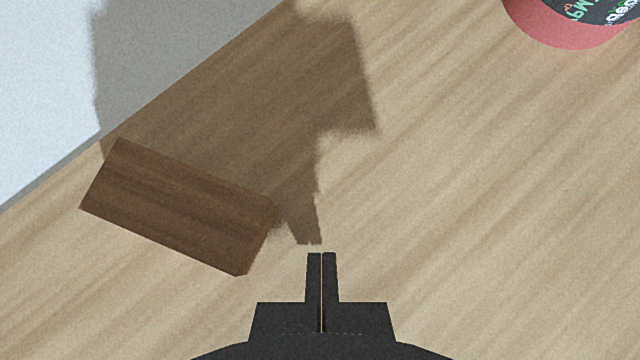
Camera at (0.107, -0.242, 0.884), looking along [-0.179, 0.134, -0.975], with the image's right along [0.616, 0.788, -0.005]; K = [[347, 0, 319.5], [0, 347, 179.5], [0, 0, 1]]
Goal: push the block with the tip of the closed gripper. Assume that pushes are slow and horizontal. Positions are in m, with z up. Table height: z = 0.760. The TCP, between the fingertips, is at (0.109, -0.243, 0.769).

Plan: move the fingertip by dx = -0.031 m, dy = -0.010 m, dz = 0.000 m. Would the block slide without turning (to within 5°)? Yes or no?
No
